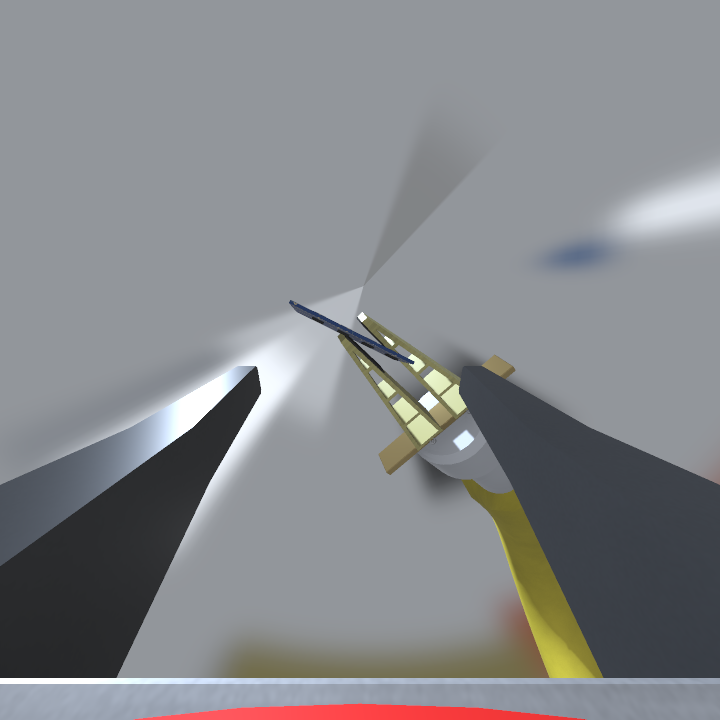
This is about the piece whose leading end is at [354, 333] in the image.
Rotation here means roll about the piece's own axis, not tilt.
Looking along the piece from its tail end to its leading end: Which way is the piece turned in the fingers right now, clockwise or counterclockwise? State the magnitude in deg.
20° clockwise
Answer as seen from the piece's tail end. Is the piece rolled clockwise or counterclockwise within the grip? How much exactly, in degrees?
20° clockwise
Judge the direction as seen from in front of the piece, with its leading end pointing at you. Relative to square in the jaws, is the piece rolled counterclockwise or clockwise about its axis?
Counterclockwise
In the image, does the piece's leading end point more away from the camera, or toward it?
Toward
